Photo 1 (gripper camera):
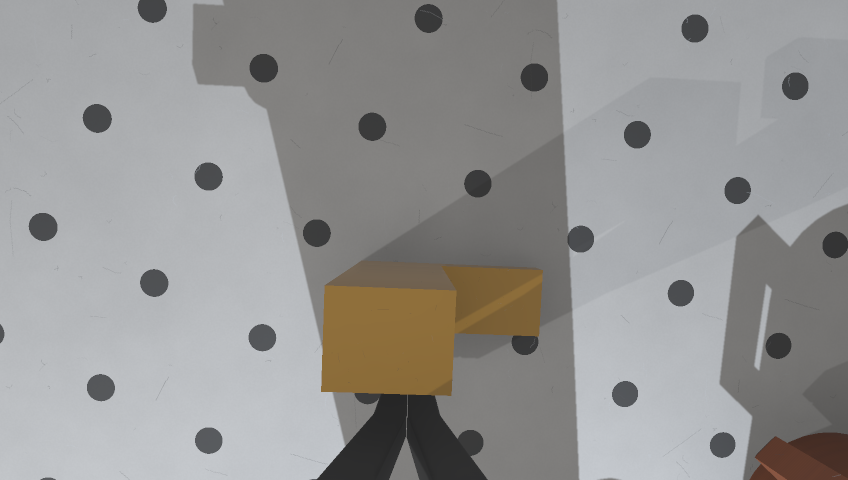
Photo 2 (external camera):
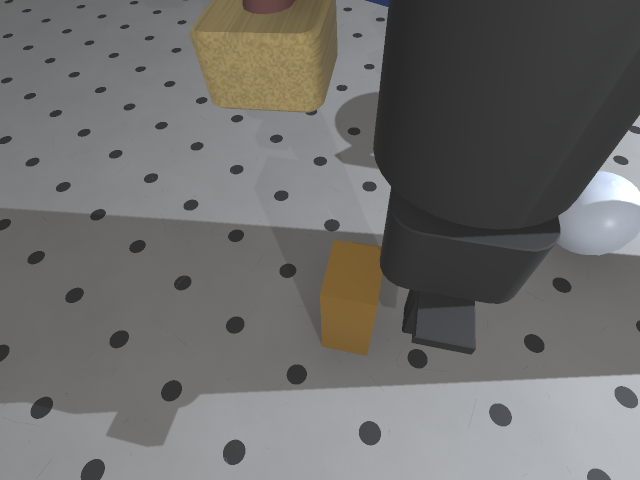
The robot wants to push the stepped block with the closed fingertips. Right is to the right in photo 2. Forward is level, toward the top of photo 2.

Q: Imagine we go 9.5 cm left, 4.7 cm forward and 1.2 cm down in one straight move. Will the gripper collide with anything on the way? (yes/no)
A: yes
